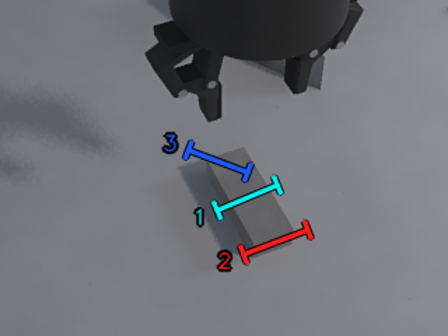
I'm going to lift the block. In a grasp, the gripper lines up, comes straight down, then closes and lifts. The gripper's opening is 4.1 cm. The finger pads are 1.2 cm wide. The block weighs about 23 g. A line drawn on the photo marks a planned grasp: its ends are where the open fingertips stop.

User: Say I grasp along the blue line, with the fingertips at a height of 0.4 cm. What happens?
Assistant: A finger hits the block on the way in.
